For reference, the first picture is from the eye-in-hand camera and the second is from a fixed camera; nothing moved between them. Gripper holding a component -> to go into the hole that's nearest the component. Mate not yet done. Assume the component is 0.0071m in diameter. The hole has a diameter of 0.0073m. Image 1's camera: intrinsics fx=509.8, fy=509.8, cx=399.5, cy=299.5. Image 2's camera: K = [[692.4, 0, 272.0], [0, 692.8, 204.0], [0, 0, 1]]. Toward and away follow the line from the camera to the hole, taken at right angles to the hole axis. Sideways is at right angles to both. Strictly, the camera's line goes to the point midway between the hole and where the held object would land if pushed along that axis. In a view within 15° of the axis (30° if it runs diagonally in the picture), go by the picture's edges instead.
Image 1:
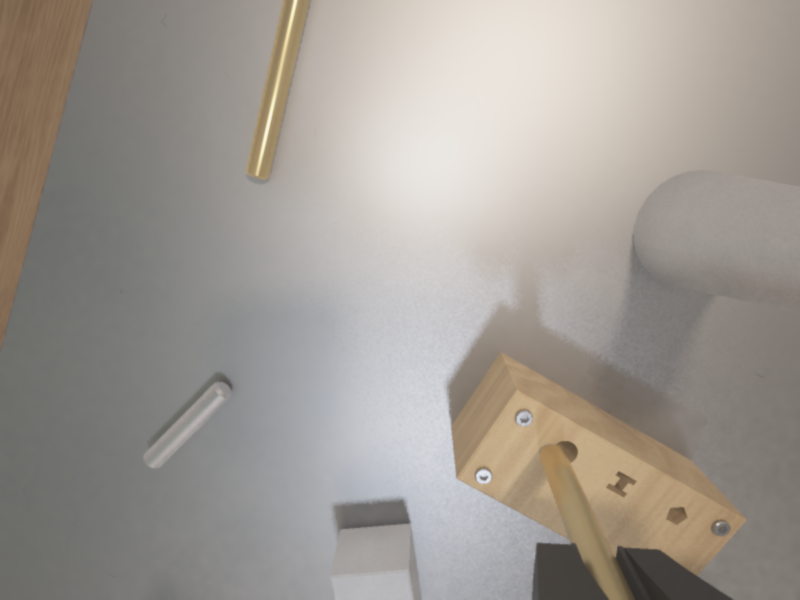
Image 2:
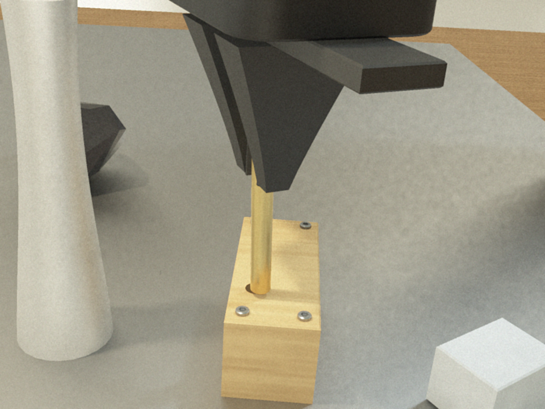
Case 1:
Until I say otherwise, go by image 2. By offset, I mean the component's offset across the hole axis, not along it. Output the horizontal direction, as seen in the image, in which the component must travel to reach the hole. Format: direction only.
left
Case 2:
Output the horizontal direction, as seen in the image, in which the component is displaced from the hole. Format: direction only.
right
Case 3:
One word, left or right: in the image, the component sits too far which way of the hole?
right
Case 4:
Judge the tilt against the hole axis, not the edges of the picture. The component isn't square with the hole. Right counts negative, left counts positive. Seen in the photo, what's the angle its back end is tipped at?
2°
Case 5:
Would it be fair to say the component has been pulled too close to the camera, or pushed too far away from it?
pulled
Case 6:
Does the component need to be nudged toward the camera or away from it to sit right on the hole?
Away from it
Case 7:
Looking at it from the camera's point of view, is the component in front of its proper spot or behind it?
front
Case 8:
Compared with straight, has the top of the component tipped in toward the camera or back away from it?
It has tipped 5 degrees in toward the camera.
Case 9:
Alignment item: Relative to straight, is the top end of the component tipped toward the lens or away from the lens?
The top end is tipped 5° toward the lens.
